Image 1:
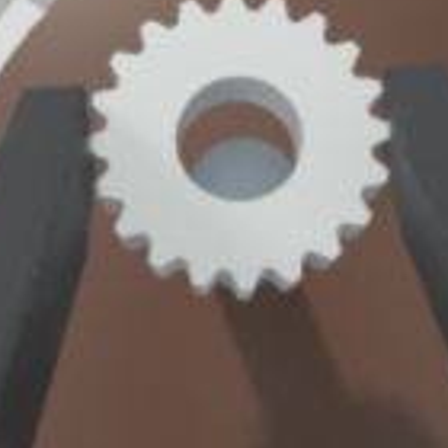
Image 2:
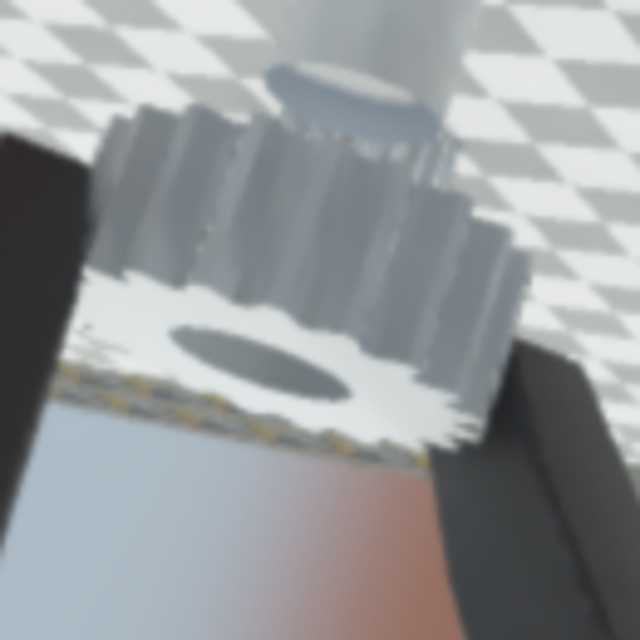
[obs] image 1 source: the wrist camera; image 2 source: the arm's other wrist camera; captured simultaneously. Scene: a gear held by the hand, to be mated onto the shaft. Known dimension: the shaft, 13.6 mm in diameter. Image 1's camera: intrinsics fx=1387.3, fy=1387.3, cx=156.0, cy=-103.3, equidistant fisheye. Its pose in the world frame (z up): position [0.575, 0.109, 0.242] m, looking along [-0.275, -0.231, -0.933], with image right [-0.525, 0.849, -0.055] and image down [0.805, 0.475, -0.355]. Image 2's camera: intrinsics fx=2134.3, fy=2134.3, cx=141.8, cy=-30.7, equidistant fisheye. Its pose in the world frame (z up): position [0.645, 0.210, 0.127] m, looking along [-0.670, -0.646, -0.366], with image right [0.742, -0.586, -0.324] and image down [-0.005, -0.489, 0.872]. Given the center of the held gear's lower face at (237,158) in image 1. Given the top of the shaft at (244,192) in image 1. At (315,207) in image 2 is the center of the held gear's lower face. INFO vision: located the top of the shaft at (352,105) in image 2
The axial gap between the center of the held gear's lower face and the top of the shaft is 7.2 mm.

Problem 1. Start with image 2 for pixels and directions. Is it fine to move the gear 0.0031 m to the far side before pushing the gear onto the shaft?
Not yet. That move goes the wrong way. Shift the gear 0.0031 m to the near side. Then guide it straight on.

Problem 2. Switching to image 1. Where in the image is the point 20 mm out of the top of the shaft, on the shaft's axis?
(245,165)

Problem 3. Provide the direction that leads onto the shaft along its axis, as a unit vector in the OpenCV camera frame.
[0.06, 0.35, 0.93]

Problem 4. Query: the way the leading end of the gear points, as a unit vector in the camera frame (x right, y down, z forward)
[0.04, 0.36, 0.93]

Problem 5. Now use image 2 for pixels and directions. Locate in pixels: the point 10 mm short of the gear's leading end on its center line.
(271,333)

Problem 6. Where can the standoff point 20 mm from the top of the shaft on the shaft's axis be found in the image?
(267,363)

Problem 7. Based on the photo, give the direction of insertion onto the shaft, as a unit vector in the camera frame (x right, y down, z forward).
[0.32, -0.87, 0.37]

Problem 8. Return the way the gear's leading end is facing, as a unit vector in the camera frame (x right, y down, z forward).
[0.34, -0.86, 0.37]

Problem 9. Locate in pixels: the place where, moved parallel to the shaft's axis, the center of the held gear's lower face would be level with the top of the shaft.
(344,118)

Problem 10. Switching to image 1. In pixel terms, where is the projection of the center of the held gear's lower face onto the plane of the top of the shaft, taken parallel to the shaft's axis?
(237,168)

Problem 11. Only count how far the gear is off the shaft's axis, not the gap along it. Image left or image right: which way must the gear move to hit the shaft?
Image right

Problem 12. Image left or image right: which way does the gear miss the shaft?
Image left

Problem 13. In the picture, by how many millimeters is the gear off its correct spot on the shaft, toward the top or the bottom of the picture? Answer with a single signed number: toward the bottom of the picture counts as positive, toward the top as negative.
-3.0 mm

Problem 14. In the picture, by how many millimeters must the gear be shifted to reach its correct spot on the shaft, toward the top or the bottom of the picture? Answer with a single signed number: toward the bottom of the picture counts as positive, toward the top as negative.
+3.0 mm
